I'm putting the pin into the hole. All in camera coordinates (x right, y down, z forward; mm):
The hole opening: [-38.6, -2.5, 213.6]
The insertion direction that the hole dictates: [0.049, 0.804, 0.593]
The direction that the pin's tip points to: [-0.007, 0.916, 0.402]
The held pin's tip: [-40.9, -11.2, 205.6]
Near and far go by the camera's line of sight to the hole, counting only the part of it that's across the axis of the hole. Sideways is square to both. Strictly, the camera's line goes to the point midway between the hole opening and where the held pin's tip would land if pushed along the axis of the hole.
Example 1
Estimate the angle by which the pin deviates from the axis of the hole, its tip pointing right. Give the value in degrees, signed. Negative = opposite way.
-6

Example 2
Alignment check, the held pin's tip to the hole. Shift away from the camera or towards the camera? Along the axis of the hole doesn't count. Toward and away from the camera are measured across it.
Away

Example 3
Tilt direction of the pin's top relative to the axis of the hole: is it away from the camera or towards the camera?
Away

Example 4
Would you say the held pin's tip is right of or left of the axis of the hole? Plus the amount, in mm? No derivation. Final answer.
2.0 mm left
